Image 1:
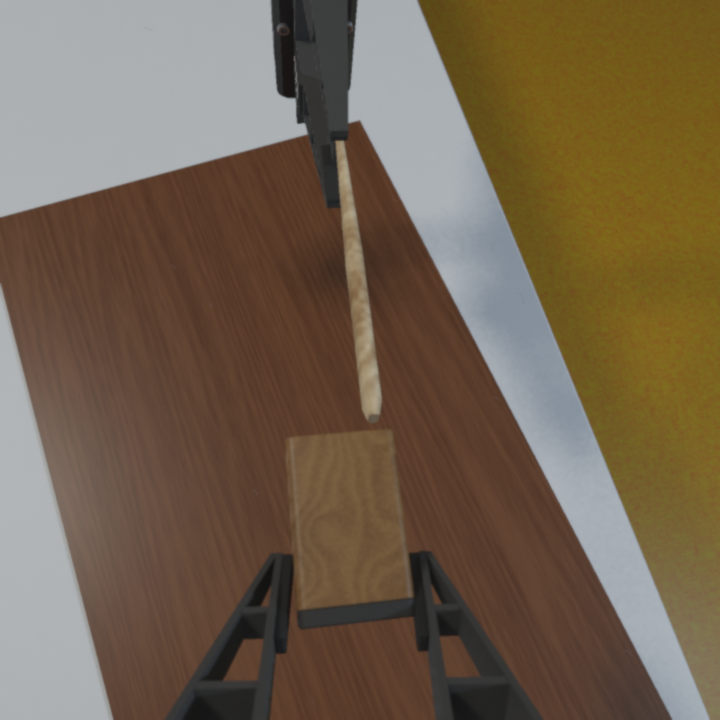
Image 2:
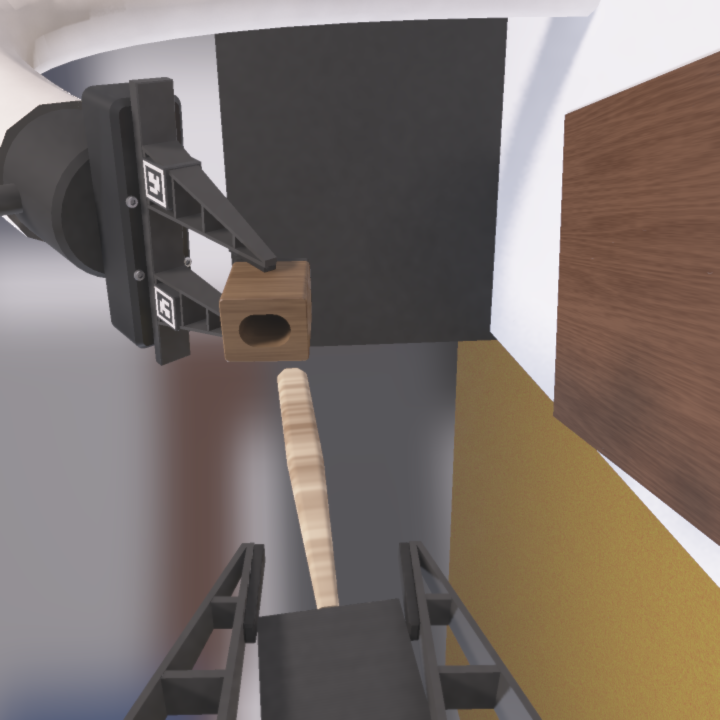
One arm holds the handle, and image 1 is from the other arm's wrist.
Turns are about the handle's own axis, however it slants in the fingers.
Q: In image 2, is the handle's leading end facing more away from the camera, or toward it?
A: Away

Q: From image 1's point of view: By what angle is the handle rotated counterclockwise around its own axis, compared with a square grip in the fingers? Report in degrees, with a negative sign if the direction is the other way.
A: -1
